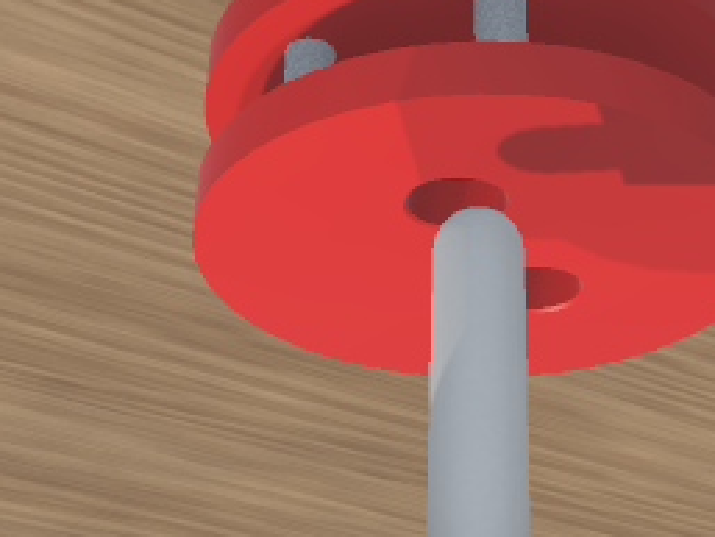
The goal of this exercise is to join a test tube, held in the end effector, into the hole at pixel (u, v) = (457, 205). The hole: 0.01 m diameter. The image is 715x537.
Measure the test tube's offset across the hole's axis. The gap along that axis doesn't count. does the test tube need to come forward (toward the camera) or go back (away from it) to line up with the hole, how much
back, 10.3 mm
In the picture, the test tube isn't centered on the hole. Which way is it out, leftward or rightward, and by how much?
Rightward, 2.0 mm
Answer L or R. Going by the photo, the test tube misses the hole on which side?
R
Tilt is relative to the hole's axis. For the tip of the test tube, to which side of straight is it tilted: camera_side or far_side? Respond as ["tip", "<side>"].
["tip", "far_side"]
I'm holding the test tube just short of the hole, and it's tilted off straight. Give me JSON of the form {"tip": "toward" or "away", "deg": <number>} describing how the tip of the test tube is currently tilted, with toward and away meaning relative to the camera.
{"tip": "away", "deg": 6}
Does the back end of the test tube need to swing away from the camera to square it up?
Yes
